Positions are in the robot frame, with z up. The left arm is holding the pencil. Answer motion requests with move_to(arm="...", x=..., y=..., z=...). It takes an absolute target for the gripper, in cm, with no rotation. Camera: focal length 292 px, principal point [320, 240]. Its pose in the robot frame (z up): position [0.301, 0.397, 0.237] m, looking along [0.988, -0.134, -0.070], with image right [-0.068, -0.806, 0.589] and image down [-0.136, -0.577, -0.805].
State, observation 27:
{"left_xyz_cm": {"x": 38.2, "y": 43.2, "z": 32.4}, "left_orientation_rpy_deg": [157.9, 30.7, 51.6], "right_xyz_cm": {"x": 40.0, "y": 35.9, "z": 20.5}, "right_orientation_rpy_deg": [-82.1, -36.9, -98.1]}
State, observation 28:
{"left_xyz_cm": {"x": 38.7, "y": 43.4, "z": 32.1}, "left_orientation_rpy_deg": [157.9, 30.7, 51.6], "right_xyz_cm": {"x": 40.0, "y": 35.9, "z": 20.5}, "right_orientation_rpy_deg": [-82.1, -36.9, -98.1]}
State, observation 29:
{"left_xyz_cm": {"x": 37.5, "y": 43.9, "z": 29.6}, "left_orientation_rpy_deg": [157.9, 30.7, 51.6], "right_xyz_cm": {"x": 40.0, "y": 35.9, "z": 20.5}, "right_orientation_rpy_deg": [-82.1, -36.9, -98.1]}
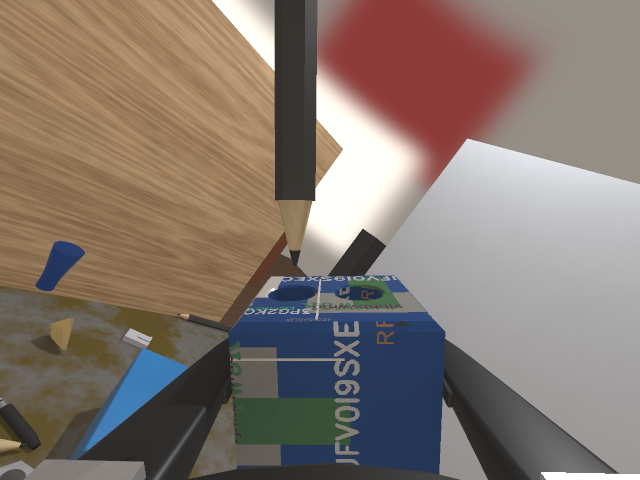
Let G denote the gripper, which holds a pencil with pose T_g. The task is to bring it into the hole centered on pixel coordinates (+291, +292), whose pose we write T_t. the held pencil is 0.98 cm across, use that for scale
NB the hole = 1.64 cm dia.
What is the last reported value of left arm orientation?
[157.9, 30.7, 51.6]
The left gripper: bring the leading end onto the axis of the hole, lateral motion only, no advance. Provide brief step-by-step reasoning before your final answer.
Now at {"x": 37.5, "y": 43.9, "z": 29.6}
Move by {"x": 2.7, "y": 0.2, "z": -0.1}
x: 37.5 + 2.7 = 40.2
y: 43.9 + 0.2 = 44.1
z: 29.6 - 0.1 = 29.5
=> move_to(arm="left", x=40.2, y=44.1, z=29.5)
